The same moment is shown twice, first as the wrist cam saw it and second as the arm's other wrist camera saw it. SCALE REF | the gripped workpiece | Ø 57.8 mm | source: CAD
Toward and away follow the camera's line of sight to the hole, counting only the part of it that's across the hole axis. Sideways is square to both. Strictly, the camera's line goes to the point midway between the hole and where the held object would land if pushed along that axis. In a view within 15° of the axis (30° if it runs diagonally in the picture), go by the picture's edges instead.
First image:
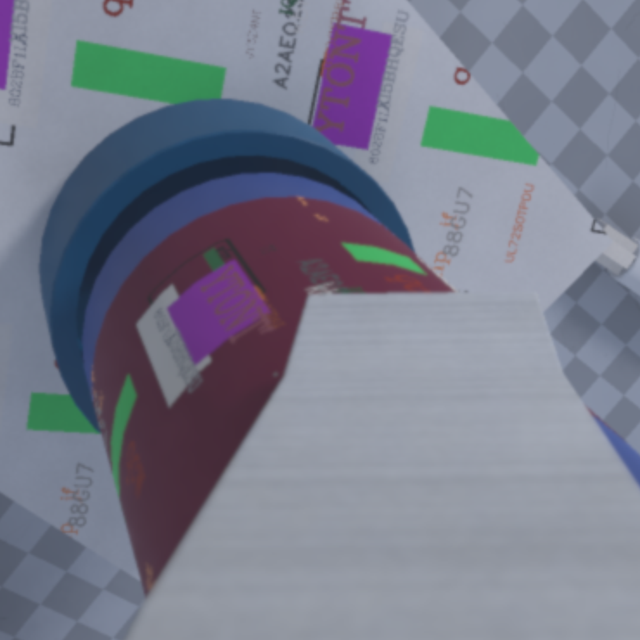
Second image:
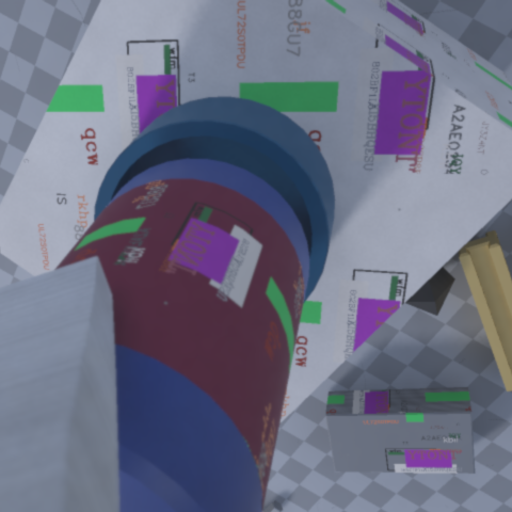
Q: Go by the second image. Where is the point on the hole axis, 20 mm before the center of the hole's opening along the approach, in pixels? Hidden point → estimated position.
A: (189, 268)
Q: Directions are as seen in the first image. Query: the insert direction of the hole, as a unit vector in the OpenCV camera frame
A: [-0.34, -0.41, 0.84]
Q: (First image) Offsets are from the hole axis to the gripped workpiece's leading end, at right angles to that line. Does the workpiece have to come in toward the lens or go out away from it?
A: out
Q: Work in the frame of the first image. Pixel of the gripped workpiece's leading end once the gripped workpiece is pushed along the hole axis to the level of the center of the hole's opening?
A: (239, 310)
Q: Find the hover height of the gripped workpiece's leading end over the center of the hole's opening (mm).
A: 12 mm
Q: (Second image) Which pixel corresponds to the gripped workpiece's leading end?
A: (200, 258)
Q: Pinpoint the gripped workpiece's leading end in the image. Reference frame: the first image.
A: (254, 334)
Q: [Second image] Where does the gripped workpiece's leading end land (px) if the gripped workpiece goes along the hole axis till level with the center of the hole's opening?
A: (209, 241)
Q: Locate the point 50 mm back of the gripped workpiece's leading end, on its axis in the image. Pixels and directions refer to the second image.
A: (152, 358)
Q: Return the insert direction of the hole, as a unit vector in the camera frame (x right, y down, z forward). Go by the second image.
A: [0.33, -0.49, 0.81]
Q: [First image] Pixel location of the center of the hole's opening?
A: (245, 316)
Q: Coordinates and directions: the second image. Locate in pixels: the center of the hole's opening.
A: (204, 238)
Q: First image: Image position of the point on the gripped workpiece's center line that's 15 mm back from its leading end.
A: (275, 368)
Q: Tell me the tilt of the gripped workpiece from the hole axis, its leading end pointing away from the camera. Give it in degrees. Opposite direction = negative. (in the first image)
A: 1
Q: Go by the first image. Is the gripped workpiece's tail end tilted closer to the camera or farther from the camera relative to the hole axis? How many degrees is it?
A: Closer, 1°
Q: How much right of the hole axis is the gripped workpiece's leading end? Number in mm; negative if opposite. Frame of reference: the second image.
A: 2
